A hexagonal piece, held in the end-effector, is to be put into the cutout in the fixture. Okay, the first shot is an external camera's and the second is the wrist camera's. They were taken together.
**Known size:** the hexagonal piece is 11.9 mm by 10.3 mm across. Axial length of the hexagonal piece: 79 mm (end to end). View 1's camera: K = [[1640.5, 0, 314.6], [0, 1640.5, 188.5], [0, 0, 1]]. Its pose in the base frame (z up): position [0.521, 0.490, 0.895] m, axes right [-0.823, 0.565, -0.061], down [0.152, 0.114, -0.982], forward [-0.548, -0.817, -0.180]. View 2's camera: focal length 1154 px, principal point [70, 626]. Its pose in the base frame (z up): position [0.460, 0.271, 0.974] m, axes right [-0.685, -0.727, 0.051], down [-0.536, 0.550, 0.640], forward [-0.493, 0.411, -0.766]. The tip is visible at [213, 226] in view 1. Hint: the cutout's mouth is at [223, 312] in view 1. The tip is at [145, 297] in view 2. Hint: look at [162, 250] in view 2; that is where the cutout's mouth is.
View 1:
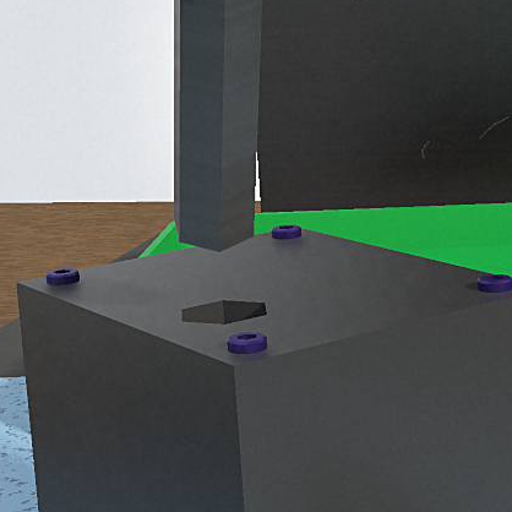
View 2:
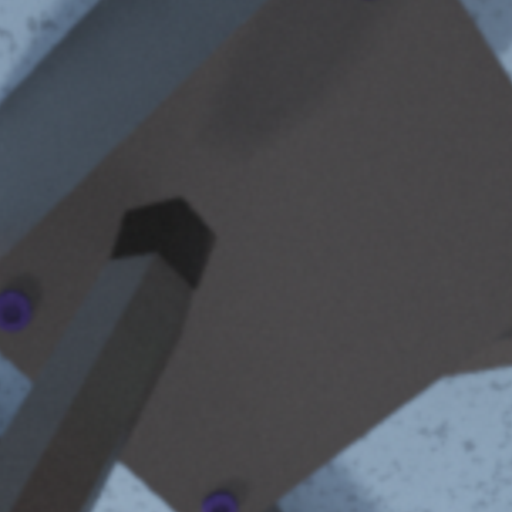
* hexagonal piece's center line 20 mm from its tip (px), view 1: [215, 103]

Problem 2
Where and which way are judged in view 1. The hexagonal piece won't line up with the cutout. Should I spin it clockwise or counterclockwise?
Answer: Spin it 6° clockwise.

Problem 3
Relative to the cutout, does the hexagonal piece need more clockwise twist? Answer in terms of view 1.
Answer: Yes.
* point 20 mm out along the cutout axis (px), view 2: [182, 321]
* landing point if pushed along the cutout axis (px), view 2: [135, 252]
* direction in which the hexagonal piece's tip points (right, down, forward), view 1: [-0.05, 0.82, 0.57]
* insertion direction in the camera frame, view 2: [-0.05, -0.64, 0.77]
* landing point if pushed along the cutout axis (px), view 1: [220, 318]
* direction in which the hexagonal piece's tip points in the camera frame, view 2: [0.34, -0.72, 0.60]

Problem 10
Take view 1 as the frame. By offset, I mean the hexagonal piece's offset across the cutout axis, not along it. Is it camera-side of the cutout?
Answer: Yes.

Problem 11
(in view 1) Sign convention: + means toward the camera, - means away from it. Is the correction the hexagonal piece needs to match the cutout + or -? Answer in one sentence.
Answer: The correction is -.

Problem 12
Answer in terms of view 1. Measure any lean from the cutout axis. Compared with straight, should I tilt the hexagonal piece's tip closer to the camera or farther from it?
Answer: Closer to the camera.

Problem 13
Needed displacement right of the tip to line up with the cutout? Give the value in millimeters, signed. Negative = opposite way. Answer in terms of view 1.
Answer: 0.5

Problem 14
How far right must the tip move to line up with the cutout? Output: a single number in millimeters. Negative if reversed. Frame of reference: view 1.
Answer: 0.5

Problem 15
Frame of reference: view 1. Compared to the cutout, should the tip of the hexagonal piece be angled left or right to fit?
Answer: Right.

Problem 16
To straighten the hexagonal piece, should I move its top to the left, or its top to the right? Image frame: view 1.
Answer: Top to the left
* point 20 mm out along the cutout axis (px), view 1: [213, 172]
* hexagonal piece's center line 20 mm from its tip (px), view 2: [87, 403]
